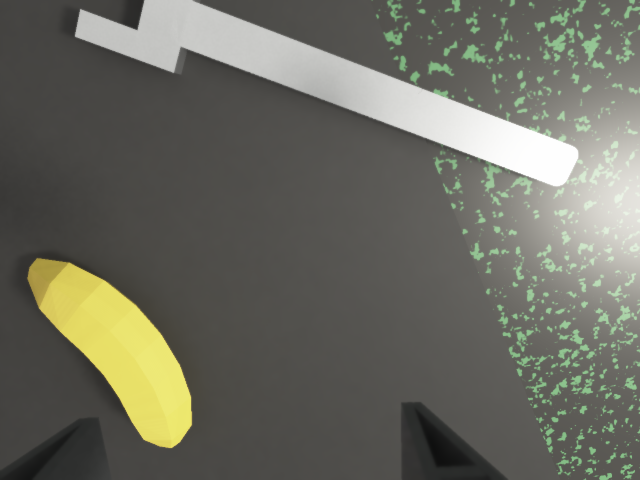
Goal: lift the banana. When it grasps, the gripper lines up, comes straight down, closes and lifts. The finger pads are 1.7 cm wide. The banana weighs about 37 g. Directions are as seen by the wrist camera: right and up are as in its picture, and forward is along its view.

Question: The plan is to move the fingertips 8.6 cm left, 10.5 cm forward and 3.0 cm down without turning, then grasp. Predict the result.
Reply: A finger hits the banana on the way in.
